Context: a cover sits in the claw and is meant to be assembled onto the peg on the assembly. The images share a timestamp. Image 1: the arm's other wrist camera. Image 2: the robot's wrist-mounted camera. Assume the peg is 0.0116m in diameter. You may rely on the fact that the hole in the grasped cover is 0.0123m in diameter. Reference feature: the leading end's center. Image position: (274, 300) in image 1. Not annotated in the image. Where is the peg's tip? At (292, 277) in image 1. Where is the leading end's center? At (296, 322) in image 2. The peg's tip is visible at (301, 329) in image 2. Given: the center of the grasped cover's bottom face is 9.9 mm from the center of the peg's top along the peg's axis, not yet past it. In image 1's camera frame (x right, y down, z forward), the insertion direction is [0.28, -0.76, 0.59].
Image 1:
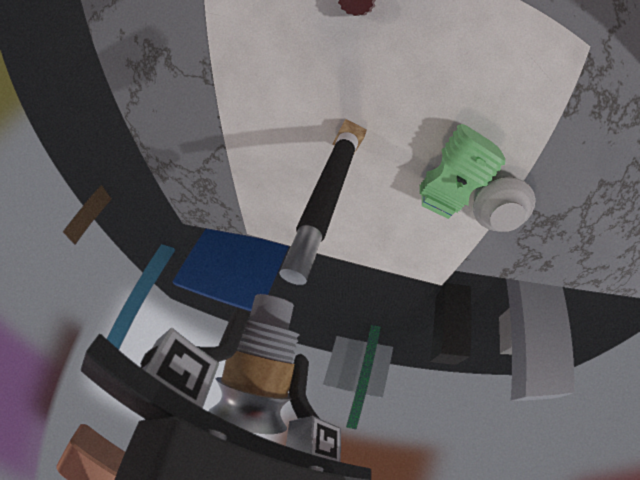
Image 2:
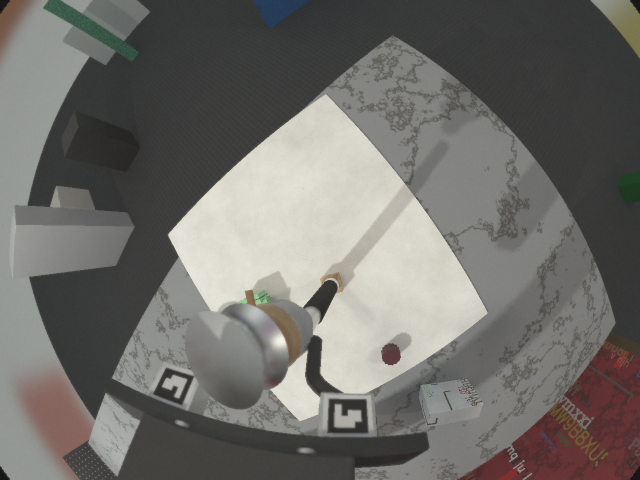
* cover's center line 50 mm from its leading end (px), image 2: (221, 361)
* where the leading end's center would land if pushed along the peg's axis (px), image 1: (282, 280)
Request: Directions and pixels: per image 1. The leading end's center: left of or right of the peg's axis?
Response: left
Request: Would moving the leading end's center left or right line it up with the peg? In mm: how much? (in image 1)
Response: right, 3.5 mm
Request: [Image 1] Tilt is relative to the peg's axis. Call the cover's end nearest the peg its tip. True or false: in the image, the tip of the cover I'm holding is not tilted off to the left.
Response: False
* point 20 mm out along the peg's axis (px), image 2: (290, 346)
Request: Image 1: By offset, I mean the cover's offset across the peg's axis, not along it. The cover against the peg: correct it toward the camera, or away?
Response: toward the camera
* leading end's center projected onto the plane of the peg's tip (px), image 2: (302, 315)
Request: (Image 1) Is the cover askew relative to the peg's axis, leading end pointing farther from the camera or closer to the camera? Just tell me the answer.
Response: closer
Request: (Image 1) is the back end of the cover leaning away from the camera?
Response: yes
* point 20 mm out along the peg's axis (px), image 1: (275, 321)
